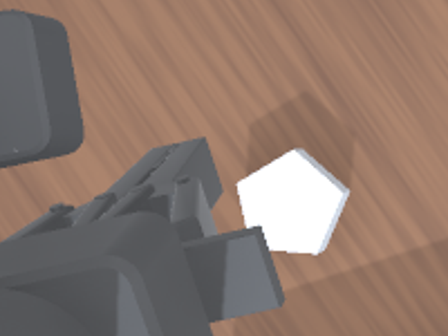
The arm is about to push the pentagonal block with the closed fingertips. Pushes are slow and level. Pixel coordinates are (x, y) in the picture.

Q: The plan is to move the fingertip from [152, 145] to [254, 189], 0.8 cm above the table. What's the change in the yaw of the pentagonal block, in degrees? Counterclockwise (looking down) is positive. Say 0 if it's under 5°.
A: 0
